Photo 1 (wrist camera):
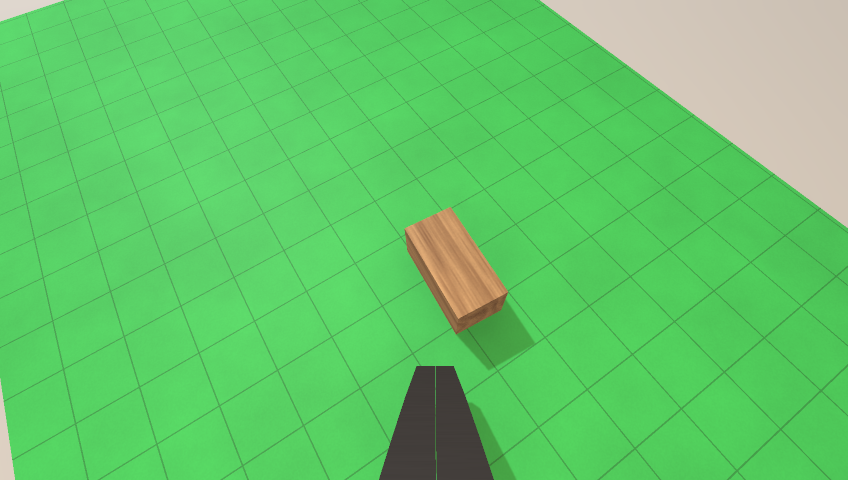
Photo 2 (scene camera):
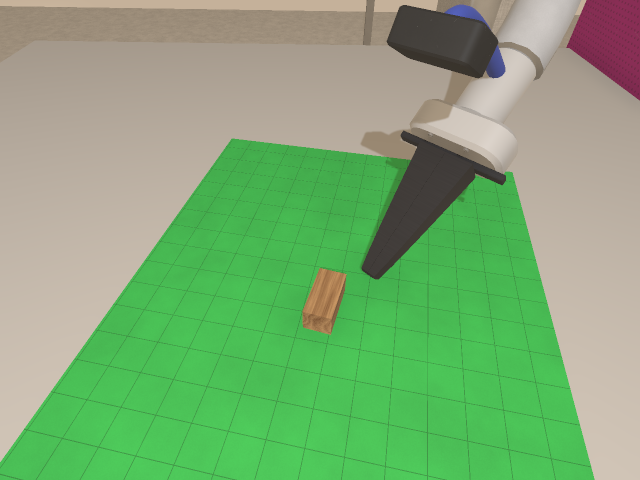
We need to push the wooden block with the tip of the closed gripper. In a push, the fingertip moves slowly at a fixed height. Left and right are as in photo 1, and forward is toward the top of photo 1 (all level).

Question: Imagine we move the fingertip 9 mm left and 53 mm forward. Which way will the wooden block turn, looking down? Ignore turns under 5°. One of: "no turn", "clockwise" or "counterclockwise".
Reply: clockwise
